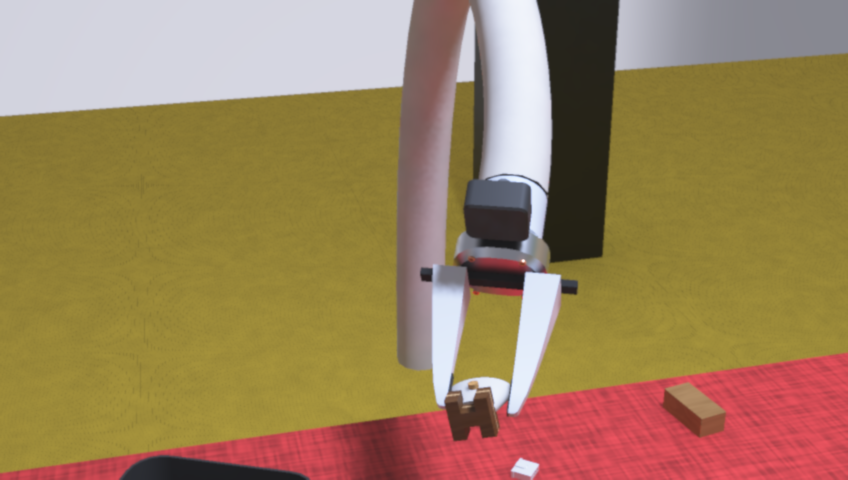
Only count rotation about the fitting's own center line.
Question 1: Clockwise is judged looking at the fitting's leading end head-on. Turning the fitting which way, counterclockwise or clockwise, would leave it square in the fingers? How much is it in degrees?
clockwise, 14.1°
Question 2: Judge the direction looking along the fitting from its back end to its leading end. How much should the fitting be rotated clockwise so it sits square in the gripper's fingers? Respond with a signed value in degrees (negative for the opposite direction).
-14.1
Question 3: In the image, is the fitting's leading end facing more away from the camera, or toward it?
toward
